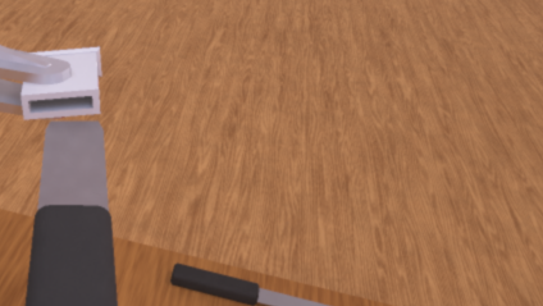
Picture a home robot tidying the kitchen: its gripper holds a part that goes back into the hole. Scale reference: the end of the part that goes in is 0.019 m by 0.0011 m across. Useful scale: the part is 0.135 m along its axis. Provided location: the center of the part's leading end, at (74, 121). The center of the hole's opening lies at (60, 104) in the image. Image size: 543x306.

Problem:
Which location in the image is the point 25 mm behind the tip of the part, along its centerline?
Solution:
(74, 153)
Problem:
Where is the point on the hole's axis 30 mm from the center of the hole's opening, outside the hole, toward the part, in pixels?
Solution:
(58, 140)
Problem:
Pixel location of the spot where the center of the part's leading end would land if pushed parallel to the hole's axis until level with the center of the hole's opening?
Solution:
(74, 107)
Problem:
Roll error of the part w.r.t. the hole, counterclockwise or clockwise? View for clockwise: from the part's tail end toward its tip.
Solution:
Clockwise
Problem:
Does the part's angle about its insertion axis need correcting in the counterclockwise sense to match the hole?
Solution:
Yes.
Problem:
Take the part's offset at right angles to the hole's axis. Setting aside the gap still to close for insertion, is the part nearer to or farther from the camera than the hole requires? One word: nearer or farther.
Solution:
farther
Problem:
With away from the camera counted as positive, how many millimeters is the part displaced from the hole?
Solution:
0.9 mm
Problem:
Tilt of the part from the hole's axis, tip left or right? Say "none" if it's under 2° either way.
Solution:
none
